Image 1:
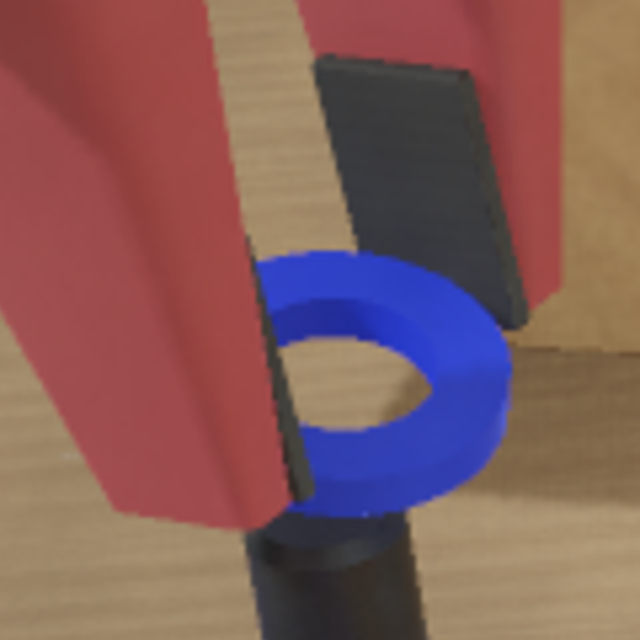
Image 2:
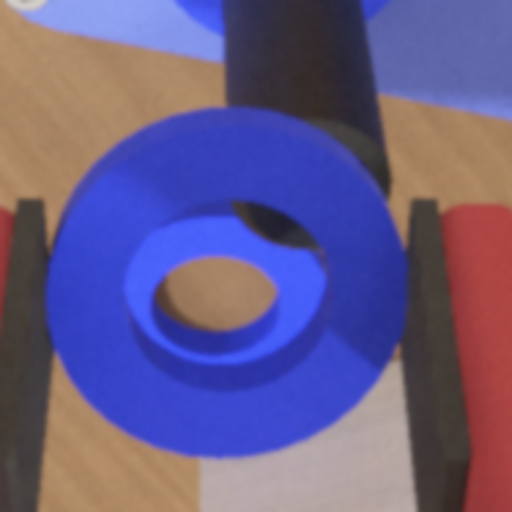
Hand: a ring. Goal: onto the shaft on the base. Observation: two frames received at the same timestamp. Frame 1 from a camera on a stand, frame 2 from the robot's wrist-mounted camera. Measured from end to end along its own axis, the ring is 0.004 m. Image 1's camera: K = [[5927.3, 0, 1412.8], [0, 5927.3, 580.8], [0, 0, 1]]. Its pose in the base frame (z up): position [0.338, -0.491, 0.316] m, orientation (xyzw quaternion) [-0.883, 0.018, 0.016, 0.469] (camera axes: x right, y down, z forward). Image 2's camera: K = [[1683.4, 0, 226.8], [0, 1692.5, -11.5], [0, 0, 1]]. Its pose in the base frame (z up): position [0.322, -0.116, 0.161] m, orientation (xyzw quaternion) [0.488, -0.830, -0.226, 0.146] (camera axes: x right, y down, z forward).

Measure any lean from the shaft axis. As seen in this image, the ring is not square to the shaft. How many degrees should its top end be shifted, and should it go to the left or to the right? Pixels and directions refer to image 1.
9 degrees, to the left
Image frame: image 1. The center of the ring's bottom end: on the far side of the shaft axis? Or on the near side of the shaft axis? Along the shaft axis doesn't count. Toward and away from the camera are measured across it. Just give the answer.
Far side
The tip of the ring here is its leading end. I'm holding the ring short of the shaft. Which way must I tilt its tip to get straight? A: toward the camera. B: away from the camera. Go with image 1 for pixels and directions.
A
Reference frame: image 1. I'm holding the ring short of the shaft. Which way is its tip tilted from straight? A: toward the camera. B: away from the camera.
B
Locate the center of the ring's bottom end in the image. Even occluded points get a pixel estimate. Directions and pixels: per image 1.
(337, 402)
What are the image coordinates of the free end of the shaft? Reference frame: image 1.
(323, 512)
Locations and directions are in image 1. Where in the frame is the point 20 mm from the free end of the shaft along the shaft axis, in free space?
(286, 304)
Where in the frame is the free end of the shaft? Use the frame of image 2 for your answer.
(311, 197)
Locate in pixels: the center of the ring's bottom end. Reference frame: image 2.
(225, 271)
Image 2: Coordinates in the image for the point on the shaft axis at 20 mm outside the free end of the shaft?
(329, 373)
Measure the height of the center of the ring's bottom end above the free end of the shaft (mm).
5.8 mm
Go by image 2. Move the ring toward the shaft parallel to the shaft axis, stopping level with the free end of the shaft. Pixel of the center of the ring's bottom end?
(223, 225)
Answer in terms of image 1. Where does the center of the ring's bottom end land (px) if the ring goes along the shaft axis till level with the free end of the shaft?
(348, 461)
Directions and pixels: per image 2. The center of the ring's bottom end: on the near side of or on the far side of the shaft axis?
Far side
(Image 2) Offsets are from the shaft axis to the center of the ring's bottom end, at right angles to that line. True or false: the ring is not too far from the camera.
False
